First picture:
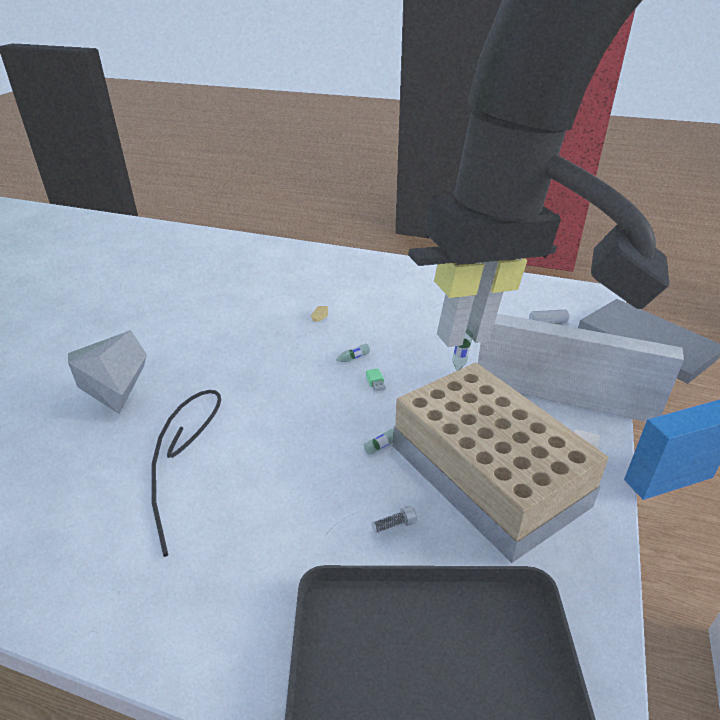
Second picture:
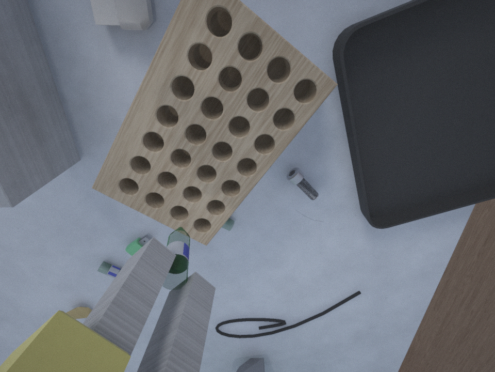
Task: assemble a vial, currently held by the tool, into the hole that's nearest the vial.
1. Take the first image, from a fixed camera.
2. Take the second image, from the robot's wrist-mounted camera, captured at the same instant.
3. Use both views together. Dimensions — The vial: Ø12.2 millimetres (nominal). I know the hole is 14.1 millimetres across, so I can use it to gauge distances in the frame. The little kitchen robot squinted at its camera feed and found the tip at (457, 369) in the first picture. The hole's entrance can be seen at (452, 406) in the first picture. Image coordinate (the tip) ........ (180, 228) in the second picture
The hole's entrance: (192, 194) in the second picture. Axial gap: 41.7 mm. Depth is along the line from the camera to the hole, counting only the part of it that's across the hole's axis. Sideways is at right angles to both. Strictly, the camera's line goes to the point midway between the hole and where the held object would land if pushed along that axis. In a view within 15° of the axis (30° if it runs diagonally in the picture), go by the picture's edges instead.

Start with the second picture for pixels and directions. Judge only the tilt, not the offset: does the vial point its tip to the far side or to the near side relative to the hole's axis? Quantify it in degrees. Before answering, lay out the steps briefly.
If it were straight, the vial would be seen about 40° from end-on
It's seen about 32° from end-on
Its tail end leans 40 - 32 = 8° to the near side, so its tip points to the far side
Final answer: 8° to the far side
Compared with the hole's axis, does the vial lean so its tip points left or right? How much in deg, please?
6° left
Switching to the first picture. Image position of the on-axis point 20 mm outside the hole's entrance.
(454, 388)
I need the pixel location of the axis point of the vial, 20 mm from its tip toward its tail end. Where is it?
(461, 353)
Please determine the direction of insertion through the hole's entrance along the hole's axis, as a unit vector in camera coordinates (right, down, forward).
[0.00, 0.80, 0.60]
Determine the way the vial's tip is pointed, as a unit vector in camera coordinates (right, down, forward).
[-0.03, 0.69, 0.73]
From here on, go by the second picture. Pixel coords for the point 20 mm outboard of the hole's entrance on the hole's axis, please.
(187, 209)
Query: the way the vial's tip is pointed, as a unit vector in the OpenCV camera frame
[-0.17, -0.39, 0.91]
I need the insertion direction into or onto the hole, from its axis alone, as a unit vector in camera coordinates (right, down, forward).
[-0.01, -0.48, 0.88]
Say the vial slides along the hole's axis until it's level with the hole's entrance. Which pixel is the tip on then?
(192, 194)
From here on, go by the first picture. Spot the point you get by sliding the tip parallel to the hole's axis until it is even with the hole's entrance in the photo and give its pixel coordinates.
(453, 406)
